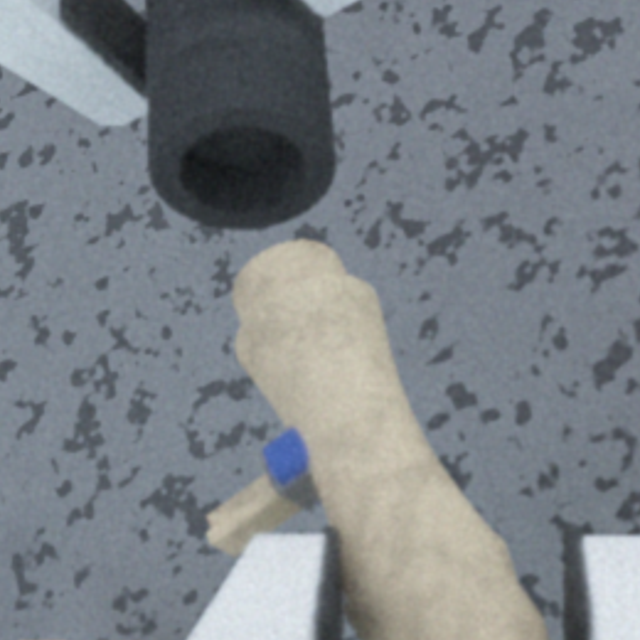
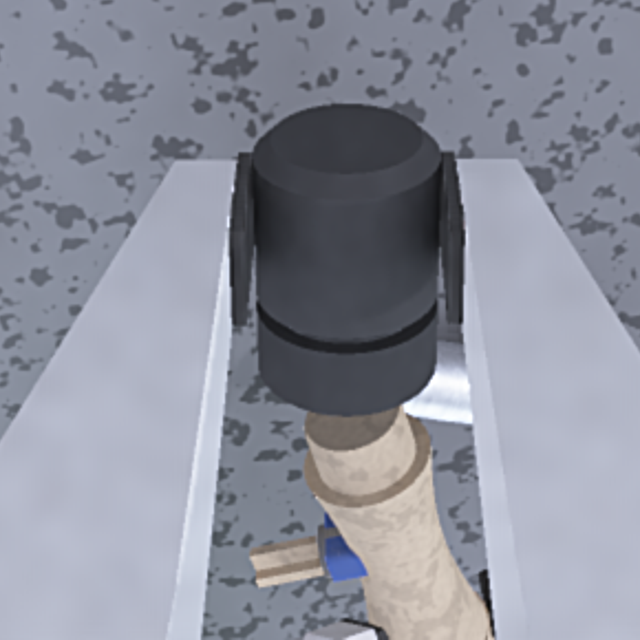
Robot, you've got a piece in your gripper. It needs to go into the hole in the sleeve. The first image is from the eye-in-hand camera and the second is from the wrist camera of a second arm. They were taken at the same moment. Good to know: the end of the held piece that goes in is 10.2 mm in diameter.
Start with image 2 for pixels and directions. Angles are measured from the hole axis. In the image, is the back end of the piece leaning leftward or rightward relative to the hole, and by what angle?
Rightward, 14°
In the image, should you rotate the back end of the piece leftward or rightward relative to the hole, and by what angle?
Leftward, 14°
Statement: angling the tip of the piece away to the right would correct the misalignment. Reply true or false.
true
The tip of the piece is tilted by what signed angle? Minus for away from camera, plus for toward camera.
+8°
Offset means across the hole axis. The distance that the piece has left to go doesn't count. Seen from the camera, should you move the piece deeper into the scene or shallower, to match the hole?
Shallower
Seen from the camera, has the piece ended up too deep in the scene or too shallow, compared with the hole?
Too deep
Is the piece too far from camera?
Yes
